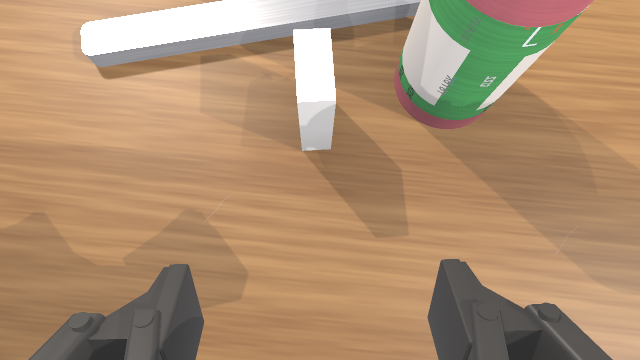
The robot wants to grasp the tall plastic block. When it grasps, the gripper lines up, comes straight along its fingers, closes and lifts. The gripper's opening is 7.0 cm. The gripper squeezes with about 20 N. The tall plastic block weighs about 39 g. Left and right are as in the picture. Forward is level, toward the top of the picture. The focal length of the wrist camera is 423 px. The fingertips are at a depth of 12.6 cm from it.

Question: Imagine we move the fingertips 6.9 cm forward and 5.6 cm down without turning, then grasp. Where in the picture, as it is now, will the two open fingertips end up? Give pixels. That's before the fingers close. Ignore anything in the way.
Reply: (241, 138) and (391, 136)

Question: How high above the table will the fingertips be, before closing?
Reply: 5.6 cm

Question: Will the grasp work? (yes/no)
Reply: no

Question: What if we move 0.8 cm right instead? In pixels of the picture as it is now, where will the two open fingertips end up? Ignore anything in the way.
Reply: (224, 294) and (460, 289)

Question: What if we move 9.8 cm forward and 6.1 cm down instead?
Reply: (245, 86) and (387, 84)

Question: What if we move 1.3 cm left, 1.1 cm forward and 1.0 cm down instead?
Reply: (167, 257) and (382, 253)

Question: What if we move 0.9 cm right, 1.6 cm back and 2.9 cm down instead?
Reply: (241, 339) and (438, 335)

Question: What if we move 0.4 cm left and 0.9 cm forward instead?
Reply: (185, 264) and (417, 260)

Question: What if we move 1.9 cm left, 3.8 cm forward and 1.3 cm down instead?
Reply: (161, 180) and (362, 177)
